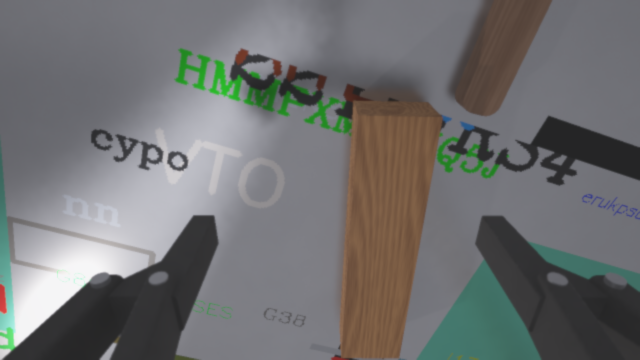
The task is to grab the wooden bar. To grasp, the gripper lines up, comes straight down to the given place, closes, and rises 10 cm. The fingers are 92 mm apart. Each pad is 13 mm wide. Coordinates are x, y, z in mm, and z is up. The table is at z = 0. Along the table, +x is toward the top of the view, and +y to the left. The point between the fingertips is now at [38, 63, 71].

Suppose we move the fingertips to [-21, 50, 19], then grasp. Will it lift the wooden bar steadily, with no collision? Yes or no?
Yes

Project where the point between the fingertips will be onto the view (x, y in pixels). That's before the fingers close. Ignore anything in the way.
[360, 264]

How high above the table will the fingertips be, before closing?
19 mm
